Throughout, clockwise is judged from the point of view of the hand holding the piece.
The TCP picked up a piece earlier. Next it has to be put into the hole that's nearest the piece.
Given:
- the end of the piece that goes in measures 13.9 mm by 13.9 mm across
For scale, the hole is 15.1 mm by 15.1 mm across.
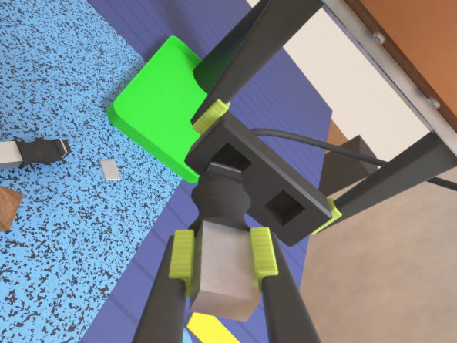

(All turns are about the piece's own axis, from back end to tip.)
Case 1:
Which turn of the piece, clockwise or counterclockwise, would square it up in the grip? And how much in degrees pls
counterclockwise, 21 deg
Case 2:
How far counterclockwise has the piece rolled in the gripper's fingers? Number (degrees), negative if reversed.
-21
